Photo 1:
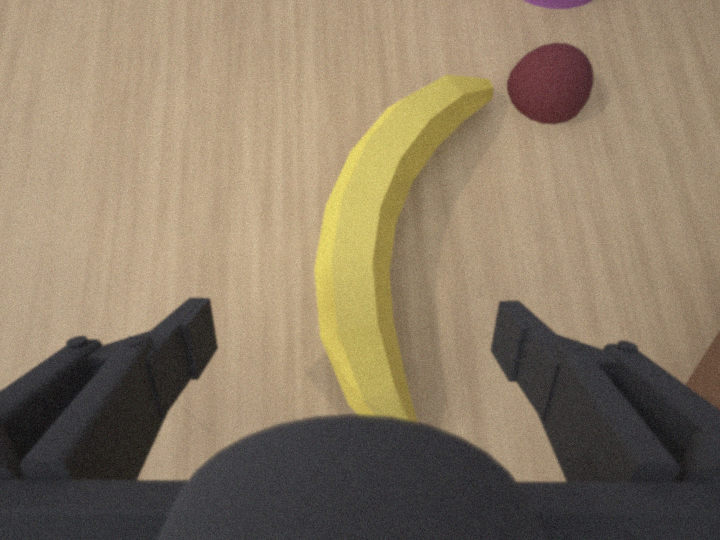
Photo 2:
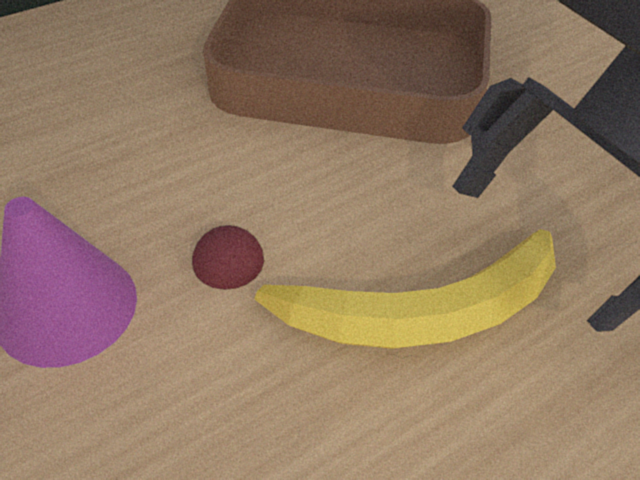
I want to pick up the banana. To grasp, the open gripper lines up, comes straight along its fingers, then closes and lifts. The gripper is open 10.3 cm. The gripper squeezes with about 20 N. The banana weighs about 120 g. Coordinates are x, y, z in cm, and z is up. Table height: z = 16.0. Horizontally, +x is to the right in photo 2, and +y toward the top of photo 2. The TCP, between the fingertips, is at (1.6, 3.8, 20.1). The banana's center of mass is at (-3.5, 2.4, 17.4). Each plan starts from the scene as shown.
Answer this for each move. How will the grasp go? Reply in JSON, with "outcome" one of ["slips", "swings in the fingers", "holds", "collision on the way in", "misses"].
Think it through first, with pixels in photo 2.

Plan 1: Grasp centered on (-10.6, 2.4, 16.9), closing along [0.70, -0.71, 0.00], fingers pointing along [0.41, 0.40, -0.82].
Open fingertips: (250, 255) and (373, 360)
Their height above the table: 0.9 cm
Way in: a finger hits the dome at (216, 254).
Answer: {"outcome": "collision on the way in"}

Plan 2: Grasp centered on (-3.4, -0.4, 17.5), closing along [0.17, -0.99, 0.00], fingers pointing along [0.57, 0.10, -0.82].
Open fingertips: (415, 268) and (469, 428)
Their height above the table: 1.5 cm
Way in: clear.
The fingers overlap it by 2.5 cm from their tips.
Width at the pads: 3.5 cm
Once gripped, the pads press on it about 10° from head-on.
Weight: about 120 g
Center of mass: (431, 301)
The pads can hold that.
Answer: {"outcome": "holds"}
